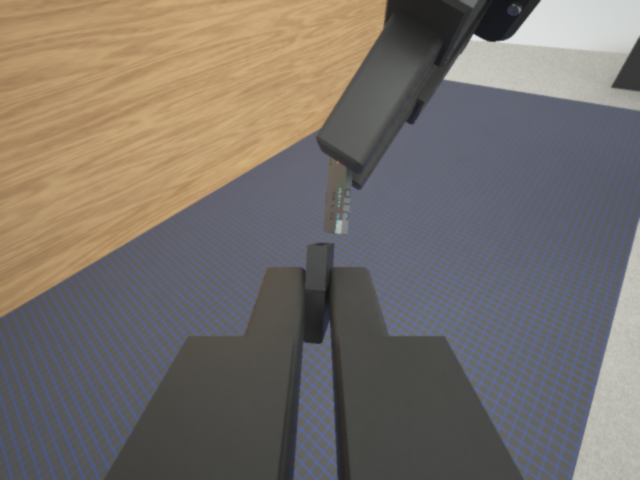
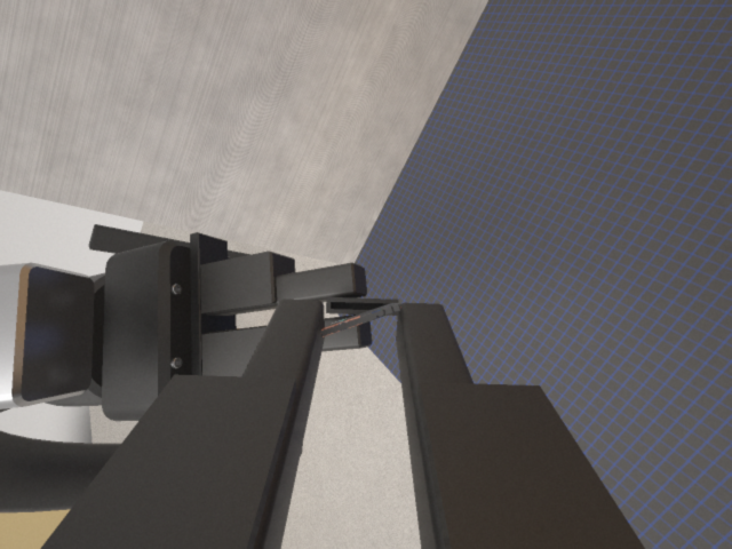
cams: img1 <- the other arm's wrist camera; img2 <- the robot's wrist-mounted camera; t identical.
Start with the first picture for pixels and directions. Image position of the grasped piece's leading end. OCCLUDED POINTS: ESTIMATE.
(333, 233)
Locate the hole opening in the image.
(322, 244)
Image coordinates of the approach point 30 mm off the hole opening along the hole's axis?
(326, 159)
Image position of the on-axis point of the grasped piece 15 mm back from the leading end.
(337, 190)
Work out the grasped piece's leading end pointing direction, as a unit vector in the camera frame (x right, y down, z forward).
[-0.08, 1.00, 0.04]
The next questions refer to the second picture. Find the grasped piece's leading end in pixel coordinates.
(361, 316)
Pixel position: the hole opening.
(362, 306)
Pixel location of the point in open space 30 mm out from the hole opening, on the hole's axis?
(362, 303)
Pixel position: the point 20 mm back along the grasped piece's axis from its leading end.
(361, 318)
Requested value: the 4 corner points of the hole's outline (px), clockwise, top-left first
(330, 301), (394, 303), (393, 310), (330, 308)
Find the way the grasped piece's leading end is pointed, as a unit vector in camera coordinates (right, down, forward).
[-0.01, 0.08, 1.00]
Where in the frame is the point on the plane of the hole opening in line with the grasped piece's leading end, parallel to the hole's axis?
(361, 316)
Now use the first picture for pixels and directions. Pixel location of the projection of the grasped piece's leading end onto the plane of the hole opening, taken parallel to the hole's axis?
(333, 244)
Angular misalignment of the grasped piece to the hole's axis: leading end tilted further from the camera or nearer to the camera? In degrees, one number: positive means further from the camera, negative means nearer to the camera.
0
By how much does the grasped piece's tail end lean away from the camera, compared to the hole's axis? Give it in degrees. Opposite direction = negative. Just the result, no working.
0
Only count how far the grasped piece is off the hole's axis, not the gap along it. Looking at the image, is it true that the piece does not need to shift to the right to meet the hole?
Yes
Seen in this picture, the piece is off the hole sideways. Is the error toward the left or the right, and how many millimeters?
Toward the right, 3.8 mm
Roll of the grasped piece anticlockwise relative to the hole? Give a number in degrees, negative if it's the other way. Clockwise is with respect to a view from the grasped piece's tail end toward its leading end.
20
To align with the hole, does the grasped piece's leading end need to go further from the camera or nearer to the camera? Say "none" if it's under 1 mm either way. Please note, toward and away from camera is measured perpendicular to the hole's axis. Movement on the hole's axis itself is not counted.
none
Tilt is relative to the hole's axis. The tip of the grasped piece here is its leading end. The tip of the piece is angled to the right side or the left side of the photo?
It is angled to the left side.
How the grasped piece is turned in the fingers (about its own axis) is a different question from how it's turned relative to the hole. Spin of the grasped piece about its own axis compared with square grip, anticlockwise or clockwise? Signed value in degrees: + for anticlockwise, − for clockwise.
20
